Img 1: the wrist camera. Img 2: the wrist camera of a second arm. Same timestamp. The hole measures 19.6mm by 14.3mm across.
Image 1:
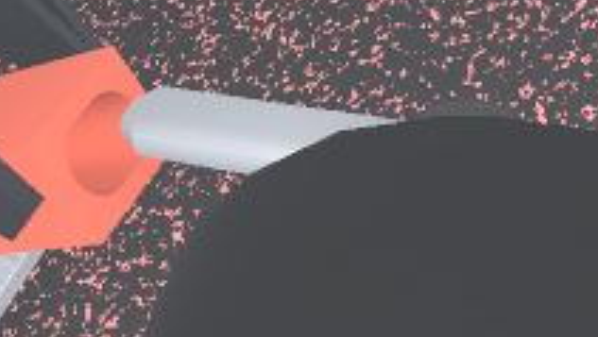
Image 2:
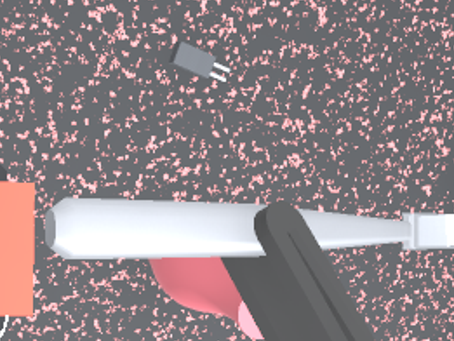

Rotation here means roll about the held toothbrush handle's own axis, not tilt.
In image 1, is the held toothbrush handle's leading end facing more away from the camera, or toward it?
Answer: Away
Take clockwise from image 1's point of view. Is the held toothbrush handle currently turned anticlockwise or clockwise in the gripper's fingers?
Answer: Anticlockwise
